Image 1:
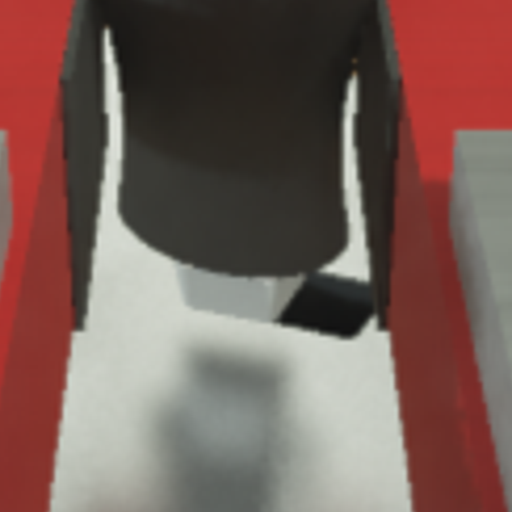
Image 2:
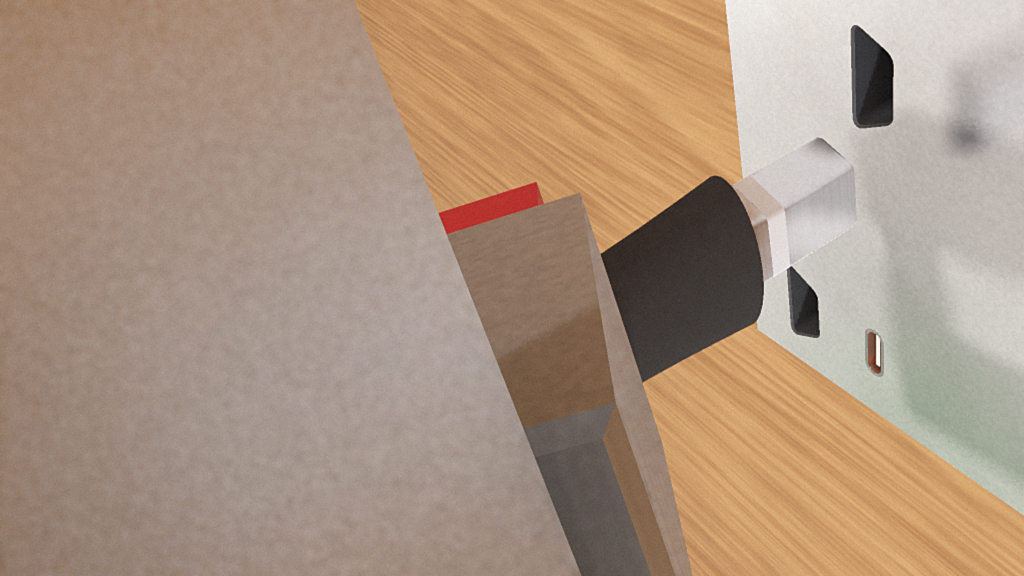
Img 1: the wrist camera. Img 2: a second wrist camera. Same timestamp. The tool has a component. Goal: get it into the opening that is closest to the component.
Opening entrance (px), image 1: x=316, y=301
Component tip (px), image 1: x=233, y=289
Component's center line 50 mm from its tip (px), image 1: x=230, y=56
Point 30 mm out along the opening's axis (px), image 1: x=330, y=177
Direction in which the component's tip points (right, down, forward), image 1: [0.01, 0.57, 0.82]
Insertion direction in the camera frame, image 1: [0.00, 0.60, 0.80]
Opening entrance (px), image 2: x=872, y=83
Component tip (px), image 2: x=838, y=188
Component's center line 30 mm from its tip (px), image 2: x=658, y=297
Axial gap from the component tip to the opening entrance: 11.6 mm
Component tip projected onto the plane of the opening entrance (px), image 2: x=903, y=150
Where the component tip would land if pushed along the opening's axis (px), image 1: x=233, y=331
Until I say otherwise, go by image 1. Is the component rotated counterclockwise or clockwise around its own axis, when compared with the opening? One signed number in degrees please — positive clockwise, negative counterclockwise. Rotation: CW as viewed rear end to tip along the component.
-2.0
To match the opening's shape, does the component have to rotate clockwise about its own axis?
Yes
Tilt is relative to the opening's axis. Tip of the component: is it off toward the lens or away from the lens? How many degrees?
Away from the lens, 2.6°
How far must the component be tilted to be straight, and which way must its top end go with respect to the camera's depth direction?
2.6 degrees, top end away from the camera
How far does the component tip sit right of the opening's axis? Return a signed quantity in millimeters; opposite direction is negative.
-9.0
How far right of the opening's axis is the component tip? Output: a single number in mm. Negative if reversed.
-9.0
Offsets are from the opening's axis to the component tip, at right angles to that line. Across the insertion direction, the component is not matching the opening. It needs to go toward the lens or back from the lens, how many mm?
Back from the lens, 4.2 mm.
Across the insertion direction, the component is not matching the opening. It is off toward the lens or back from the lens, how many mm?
Toward the lens, 4.2 mm.
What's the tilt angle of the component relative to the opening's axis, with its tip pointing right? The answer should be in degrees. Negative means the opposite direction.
0.1
